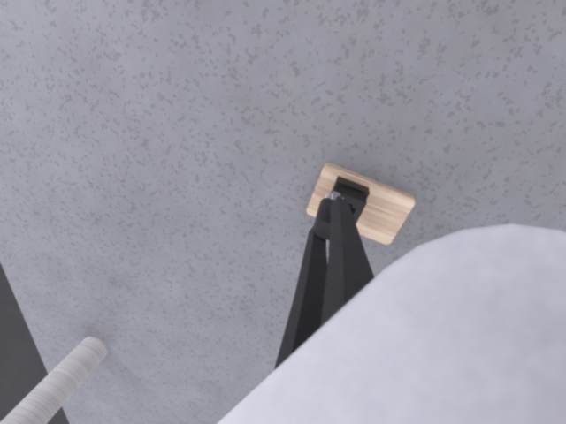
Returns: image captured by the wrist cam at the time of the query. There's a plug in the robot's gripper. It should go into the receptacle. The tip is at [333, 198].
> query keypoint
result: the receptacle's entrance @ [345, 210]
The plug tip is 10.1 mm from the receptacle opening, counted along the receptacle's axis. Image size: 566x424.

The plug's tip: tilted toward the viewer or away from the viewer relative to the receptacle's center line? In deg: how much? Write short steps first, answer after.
If it were straight, the plug would be seen about 23° from end-on
It's seen about 22° from end-on
Its back end leans 23 - 22 = 1° toward the viewer, so its tip points away from the viewer
So: Away, 1°
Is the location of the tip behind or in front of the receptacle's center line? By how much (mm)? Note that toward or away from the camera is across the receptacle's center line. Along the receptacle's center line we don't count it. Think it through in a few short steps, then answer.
Tip at [333, 198], receptacle at [345, 210]
Gap along the axis ≈ 10.1 mm
Pushed straight in, it lands at [334, 193]
Its miss has a component of 15.5 px toward the viewer
Scale that way ≈ 1.28 px/mm
Offset = 15.5 / 1.28 = 12.1 mm
So: In front, 12.1 mm
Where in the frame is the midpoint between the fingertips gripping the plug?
[328, 216]
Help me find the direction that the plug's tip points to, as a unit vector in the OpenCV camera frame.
[0.21, -0.42, 0.88]
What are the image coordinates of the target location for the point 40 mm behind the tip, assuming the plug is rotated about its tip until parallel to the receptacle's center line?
[329, 226]
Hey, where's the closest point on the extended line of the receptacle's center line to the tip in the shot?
[345, 216]
